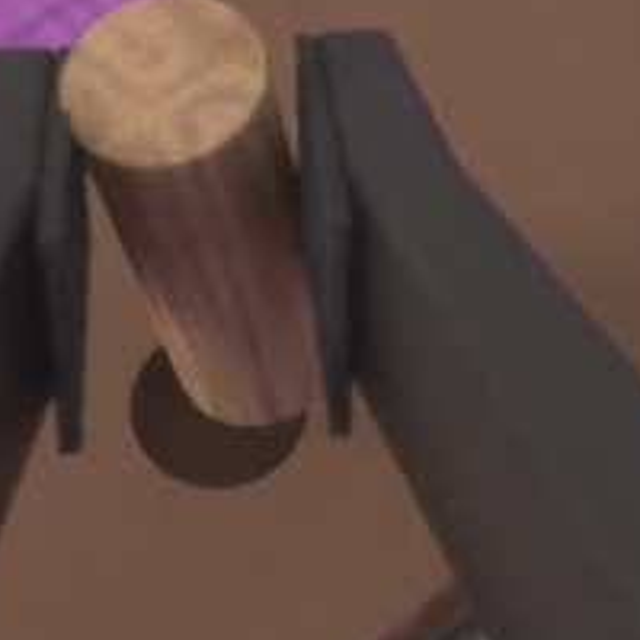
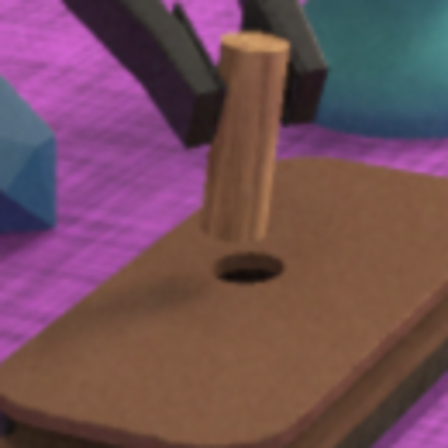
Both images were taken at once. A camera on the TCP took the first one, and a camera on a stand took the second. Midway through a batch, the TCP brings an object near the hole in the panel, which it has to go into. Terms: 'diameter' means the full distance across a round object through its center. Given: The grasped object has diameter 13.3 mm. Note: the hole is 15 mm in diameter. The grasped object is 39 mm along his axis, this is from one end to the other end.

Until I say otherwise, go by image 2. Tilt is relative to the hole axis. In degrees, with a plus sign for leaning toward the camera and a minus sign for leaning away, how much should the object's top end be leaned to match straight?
+4°

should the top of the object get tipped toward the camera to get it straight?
yes

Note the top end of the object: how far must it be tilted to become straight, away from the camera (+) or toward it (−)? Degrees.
-4°

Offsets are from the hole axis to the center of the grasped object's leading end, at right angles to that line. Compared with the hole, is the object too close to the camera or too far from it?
Too close

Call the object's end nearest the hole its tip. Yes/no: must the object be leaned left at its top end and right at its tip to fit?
yes

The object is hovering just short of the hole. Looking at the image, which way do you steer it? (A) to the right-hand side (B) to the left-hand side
A

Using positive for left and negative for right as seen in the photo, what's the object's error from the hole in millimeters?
+2.9 mm
